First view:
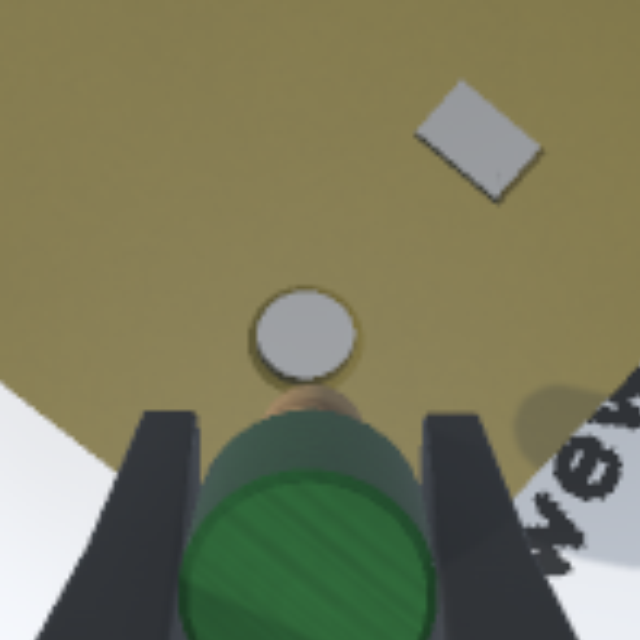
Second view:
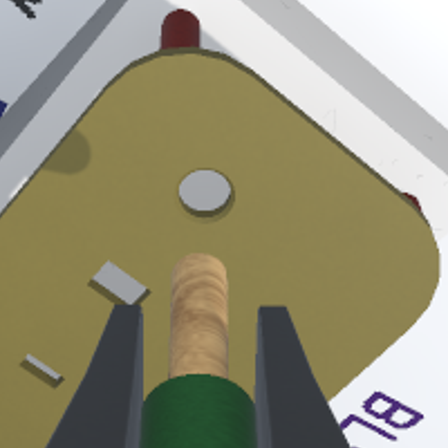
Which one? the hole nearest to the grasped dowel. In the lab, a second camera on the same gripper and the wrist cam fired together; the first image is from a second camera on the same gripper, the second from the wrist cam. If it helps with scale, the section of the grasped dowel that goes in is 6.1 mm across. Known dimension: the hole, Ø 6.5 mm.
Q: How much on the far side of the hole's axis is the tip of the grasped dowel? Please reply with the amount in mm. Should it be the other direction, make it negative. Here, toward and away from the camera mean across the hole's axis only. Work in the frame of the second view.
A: 0.0
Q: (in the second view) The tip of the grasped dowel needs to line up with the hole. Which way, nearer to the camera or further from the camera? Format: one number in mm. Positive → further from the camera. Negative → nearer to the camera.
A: 0.0
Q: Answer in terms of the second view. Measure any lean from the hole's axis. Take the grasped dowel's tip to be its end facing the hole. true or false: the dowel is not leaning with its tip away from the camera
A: true
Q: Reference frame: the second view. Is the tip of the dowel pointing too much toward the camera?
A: Yes
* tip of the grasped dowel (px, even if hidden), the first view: (312, 434)
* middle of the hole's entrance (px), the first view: (305, 341)
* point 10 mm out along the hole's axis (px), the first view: (304, 387)
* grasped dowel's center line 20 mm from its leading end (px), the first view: (310, 507)
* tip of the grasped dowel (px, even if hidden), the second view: (199, 271)
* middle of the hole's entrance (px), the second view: (204, 196)
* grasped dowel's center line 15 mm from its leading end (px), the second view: (198, 360)
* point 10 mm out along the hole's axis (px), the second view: (204, 233)
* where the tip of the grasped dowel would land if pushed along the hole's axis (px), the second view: (199, 195)
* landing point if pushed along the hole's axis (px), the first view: (314, 341)
